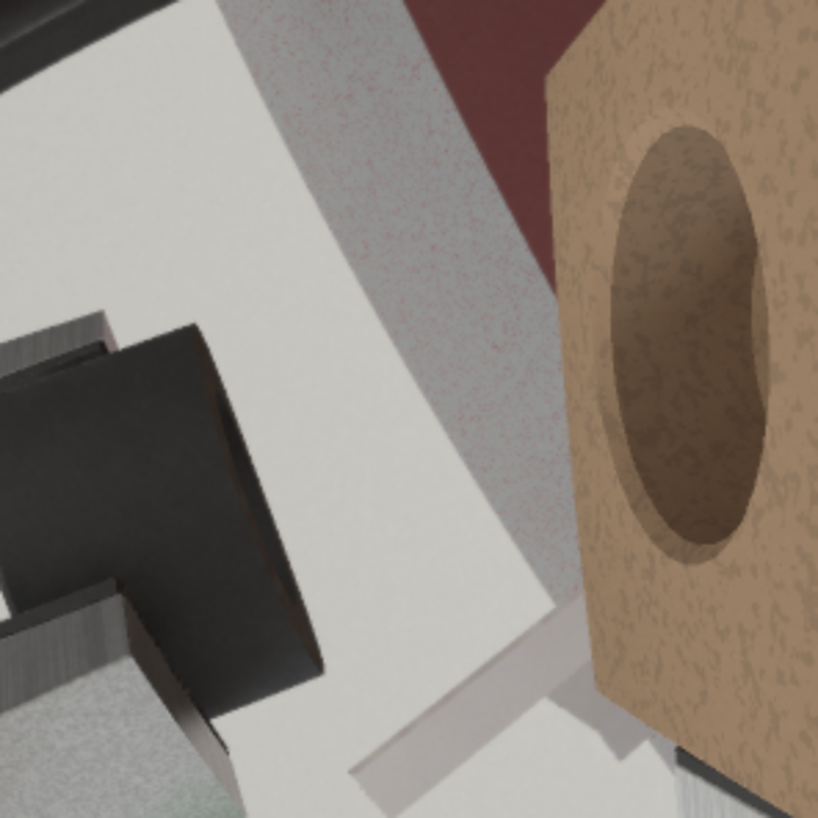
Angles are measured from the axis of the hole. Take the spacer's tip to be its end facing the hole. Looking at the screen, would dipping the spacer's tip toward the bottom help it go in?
Yes

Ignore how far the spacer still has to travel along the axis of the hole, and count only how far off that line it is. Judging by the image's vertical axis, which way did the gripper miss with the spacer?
Down

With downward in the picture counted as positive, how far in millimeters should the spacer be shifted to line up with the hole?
-11 mm

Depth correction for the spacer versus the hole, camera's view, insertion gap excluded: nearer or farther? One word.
nearer

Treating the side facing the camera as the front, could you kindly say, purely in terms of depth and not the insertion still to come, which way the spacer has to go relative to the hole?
Toward the front
